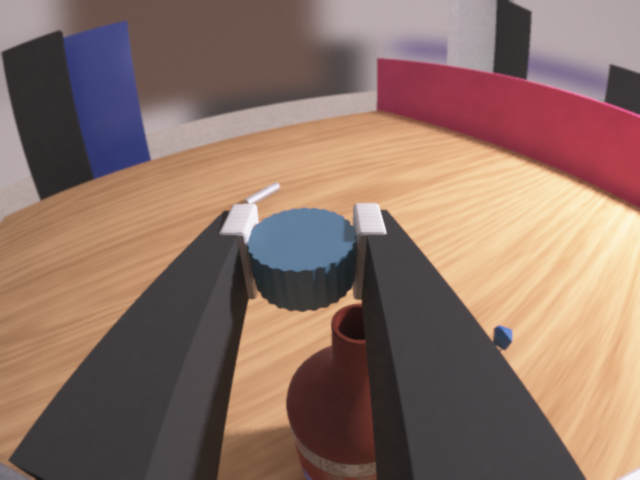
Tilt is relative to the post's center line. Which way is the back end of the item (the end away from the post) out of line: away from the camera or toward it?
Toward it
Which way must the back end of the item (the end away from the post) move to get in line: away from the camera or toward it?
Away from the camera
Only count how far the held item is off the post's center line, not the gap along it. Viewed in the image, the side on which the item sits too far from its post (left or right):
Left
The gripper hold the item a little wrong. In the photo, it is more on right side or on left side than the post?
Left side
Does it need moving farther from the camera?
Yes.
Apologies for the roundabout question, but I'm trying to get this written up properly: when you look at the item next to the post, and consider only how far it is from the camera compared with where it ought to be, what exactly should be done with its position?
Move it farther from the camera
